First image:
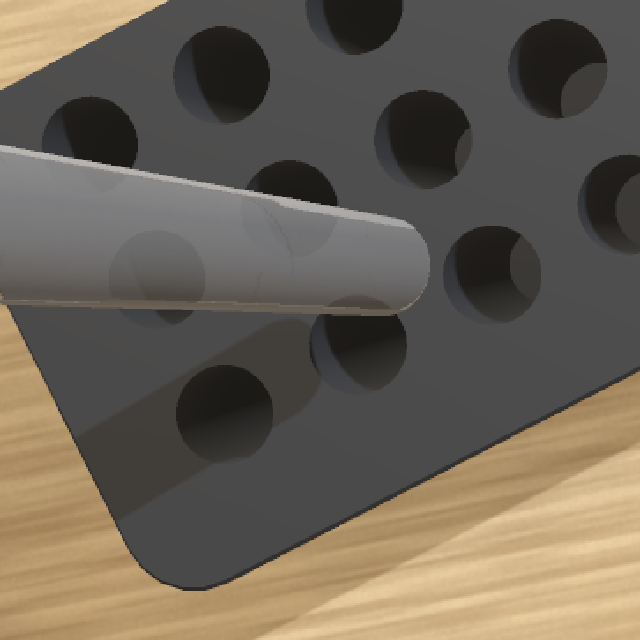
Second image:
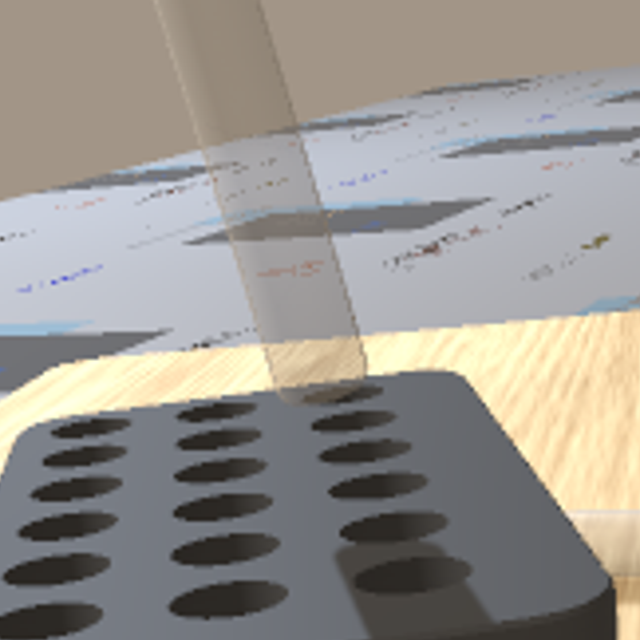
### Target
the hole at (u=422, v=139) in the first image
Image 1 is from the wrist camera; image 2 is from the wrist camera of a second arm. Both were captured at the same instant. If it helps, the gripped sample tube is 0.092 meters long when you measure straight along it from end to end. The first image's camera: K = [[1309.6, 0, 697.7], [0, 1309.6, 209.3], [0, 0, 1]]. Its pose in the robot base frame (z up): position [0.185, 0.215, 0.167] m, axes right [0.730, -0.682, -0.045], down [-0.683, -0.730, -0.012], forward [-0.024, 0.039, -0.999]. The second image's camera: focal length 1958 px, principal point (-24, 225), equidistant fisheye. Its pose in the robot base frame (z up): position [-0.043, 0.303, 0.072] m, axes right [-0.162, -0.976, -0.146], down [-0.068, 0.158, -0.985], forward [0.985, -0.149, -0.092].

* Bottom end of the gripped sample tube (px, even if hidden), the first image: (389, 266)
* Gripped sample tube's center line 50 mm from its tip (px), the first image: (48, 230)
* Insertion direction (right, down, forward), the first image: [0.04, 0.01, 1.00]
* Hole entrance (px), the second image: (222, 506)
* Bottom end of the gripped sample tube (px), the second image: (324, 387)
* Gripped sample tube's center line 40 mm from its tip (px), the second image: (217, 33)
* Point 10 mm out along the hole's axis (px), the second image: (211, 420)
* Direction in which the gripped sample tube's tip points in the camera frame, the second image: [0.32, 0.93, 0.21]
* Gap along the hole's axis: 13.4 mm
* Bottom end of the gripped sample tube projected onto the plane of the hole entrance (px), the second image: (338, 507)
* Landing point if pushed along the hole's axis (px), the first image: (421, 263)

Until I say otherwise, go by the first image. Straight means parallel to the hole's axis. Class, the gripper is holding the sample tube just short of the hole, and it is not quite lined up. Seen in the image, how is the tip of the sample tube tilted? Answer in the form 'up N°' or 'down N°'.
down 4.6°

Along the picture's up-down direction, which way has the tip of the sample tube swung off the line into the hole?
Downward

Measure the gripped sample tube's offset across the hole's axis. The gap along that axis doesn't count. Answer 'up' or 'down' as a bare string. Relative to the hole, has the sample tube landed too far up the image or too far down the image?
down

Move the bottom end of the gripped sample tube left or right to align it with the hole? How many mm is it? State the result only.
Right, 0.1 mm

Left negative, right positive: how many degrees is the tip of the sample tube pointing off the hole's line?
11.4°

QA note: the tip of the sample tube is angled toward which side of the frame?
Right

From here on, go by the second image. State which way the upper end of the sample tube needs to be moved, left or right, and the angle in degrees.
Right, 9.2 degrees

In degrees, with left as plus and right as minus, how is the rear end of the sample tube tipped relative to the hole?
+9.2°

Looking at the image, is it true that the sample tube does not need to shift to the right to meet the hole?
Yes
